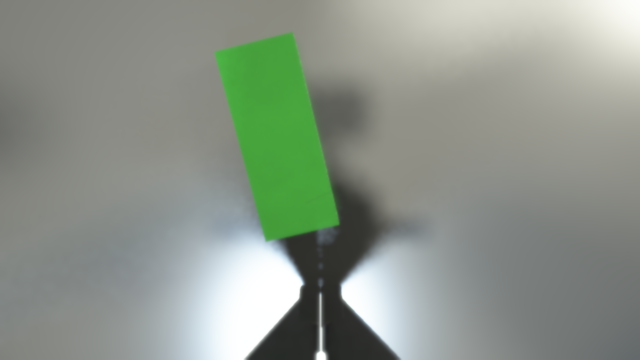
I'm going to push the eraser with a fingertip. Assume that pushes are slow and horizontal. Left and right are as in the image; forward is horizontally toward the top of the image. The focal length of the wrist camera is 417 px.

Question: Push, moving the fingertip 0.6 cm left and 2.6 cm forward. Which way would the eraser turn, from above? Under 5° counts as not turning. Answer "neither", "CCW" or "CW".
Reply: neither
